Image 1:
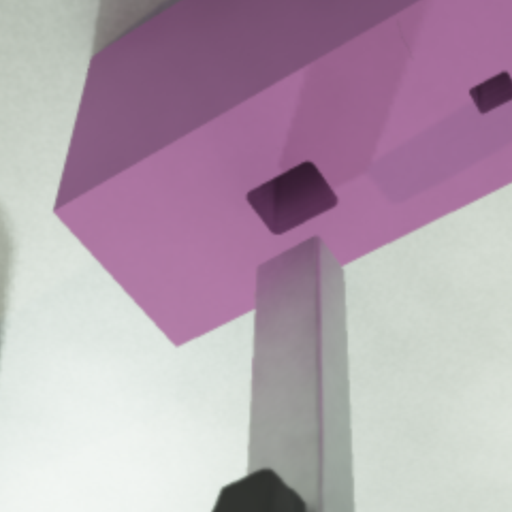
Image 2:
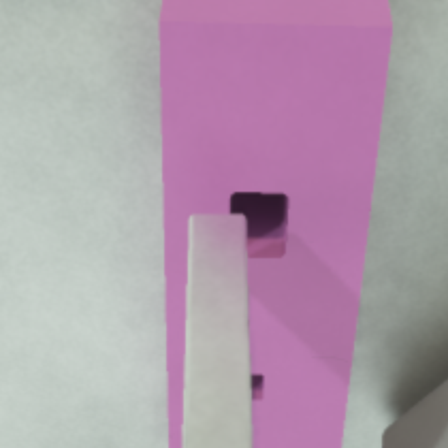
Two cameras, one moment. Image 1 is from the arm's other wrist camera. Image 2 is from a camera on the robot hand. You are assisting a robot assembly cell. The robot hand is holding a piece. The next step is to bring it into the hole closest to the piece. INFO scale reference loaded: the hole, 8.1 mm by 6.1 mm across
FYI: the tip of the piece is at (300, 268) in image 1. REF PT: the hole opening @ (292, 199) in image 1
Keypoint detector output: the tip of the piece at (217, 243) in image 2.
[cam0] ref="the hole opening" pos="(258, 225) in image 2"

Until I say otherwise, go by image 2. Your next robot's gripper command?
Shift the piece 0.0041 m right and 0.0015 m farther from the camera. Then slide it straight in.
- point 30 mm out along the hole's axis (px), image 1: (291, 401)
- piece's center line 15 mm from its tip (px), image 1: (300, 363)
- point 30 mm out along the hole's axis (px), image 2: (255, 417)
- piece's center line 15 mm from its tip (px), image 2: (217, 338)
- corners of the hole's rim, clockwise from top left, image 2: (229, 191), (289, 193), (285, 258), (228, 256)
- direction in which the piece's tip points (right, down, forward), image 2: [0.00, -0.71, 0.71]
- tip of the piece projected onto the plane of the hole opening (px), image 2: (219, 212)
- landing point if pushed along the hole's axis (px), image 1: (300, 234)
